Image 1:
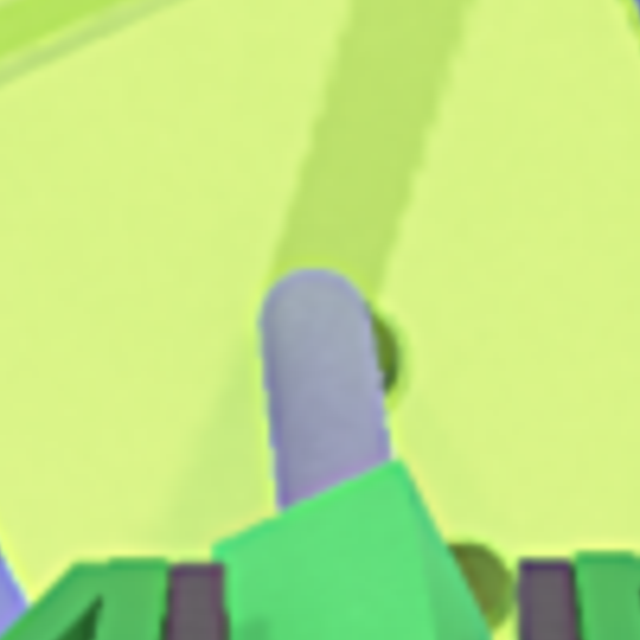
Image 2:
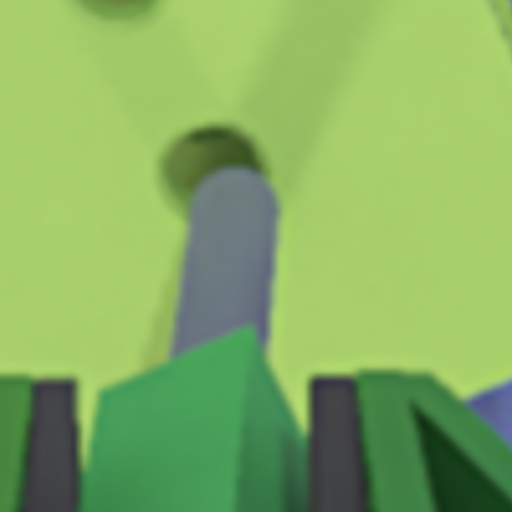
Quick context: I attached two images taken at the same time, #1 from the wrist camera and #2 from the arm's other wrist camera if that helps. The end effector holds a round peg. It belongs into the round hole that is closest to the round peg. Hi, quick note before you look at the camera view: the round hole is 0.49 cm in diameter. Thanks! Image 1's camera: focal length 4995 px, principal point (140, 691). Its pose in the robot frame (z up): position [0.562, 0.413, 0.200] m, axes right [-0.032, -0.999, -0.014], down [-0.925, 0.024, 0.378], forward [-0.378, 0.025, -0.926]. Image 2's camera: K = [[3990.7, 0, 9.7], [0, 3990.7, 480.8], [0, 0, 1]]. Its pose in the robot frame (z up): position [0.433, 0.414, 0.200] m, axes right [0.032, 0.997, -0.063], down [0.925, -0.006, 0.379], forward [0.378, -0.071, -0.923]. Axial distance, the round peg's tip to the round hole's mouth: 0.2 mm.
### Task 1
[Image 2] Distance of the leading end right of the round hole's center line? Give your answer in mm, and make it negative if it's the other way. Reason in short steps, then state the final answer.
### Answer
Leading end at (235, 211), round hole at (212, 174)
Gap along the axis ≈ 0.2 mm
Pushed straight in, it lands at (235, 209)
Its miss has a component of 24.6 px right
Scale that way ≈ 19.43 px/mm
Offset = 24.6 / 19.43 = 1.3 mm
Answer: 1.3
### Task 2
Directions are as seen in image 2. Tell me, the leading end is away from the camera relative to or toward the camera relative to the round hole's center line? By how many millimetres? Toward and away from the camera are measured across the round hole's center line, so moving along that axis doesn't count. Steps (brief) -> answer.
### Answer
Image 2: leading end at (235, 211), round hole at (212, 174)
Image 1: leading end at (313, 321), round hole at (342, 364)
Let g be the gap along the axis, d the offset away from image 2's camera, and s the offset to the right in image 2
s ≈ 1.3 mm
In image 2 it looks 1.8 mm out along the axis: 0.31 g + 0.95 d - 0.01 s = 1.8
In image 1 it looks -1.8 mm out along the axis: 0.32 g - 0.94 d - 0.1 s = -1.8
Solving: g = 0.2 mm, d = 1.8 mm
Answer: away, 1.8 mm
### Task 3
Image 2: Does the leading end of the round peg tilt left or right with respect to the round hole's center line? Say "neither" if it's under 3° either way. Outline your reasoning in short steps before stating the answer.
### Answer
Leading end at (235, 211)
30 mm back along its center line: (210, 423)
If it were straight, that would be at (228, 423)
The difference has a component of 17.4 px left
At about 22.44 px/mm, that's 17.4 / 22.44 = 0.8 mm
Its tail end leans asin(0.8 / 30) = 2° that way, so its leading end points right
Answer: neither
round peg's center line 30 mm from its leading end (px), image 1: (350, 582)
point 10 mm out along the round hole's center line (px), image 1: (348, 445)
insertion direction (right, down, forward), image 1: [0.01, -0.38, 0.93]
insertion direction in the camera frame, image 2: [0.06, -0.38, 0.92]
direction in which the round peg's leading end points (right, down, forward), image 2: [0.09, -0.38, 0.92]
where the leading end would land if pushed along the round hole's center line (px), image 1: (313, 320)
